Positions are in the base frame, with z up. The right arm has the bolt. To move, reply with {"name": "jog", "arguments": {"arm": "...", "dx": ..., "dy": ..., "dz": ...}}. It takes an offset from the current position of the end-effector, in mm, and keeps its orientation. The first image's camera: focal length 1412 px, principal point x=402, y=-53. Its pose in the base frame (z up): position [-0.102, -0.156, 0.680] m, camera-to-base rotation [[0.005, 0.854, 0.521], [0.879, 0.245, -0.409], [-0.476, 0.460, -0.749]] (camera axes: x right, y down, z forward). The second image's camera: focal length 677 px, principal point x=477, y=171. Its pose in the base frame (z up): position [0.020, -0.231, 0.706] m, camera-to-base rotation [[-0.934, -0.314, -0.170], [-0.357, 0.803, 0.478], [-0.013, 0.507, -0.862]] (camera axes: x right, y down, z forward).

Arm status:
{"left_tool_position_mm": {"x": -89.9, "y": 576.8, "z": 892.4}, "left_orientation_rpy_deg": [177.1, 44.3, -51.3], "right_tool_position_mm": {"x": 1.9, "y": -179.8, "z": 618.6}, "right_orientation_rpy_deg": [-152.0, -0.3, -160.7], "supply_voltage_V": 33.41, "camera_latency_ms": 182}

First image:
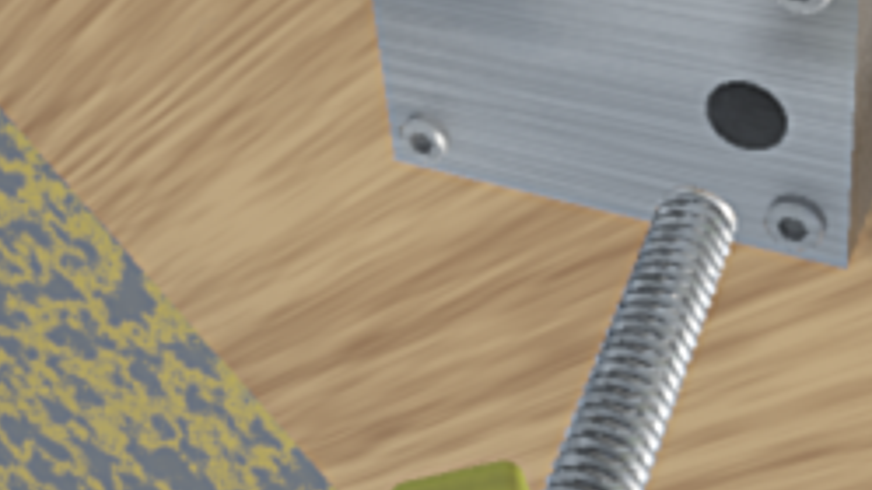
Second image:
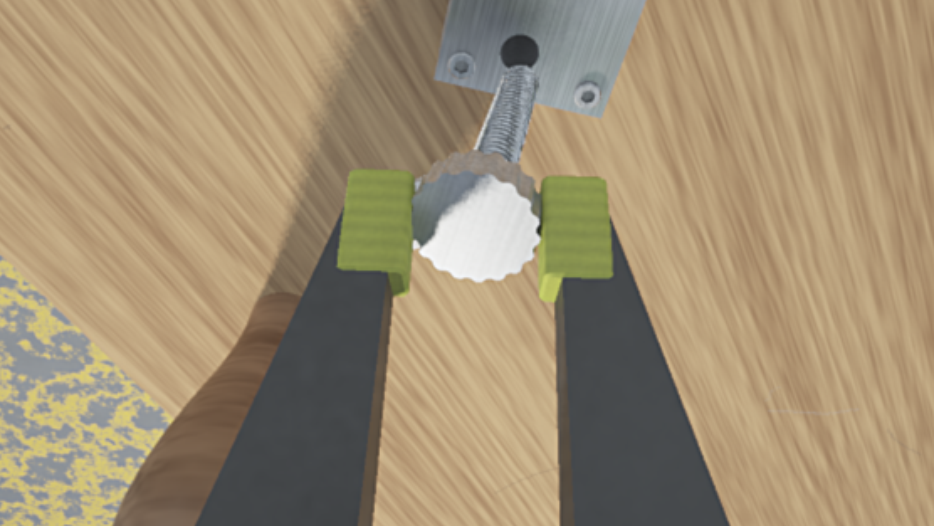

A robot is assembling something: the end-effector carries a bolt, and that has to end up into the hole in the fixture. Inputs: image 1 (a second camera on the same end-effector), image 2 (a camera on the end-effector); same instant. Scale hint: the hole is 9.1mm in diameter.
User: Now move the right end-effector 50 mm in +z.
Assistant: {"name": "jog", "arguments": {"arm": "right", "dx": 0.0, "dy": 0.0, "dz": 50.0}}
